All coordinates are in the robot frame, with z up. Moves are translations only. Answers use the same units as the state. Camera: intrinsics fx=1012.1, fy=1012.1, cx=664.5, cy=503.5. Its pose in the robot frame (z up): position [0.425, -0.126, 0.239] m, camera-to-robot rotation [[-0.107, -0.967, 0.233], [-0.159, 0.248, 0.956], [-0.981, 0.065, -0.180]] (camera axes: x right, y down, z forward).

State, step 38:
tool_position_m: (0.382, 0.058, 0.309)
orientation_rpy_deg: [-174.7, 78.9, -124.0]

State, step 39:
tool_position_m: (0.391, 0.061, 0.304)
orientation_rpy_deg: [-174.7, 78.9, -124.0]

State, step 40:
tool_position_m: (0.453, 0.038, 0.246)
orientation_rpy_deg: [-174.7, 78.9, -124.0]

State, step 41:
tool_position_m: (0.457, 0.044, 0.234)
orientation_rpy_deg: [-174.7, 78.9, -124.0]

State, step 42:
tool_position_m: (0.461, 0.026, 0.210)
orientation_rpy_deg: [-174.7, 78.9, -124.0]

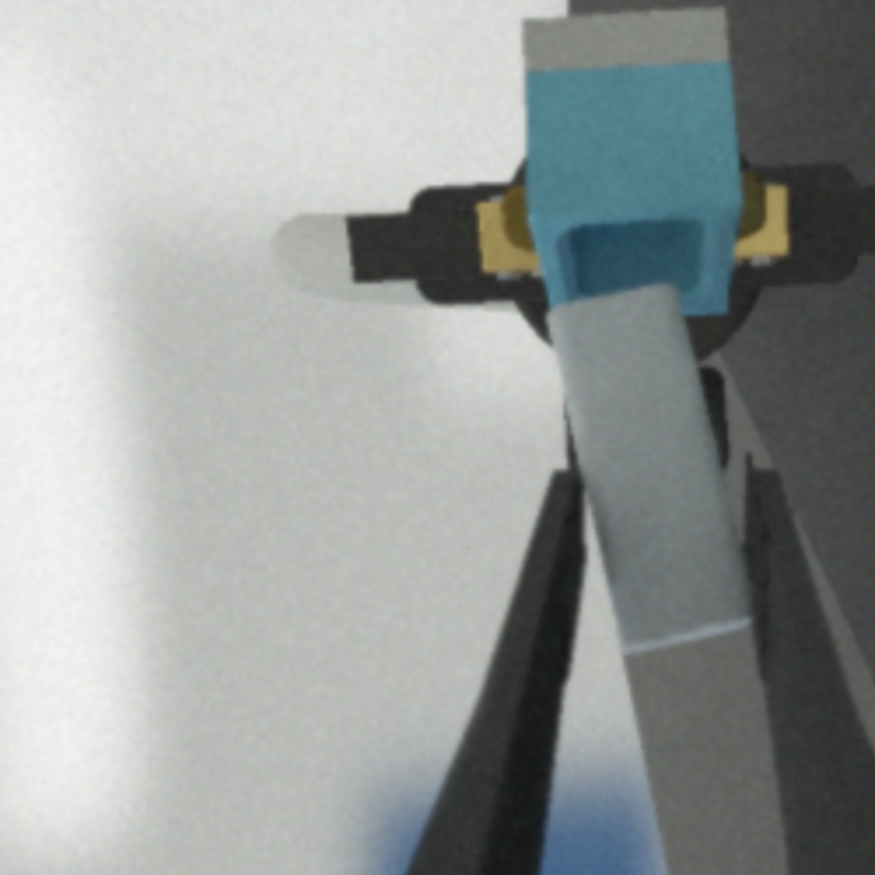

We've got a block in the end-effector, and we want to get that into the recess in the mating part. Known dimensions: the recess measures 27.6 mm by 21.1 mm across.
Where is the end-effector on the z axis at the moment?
0.210 m
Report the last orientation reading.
[-174.7, 78.9, -124.0]
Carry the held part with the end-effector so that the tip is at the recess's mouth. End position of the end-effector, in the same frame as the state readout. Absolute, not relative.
(0.470, 0.024, 0.205)
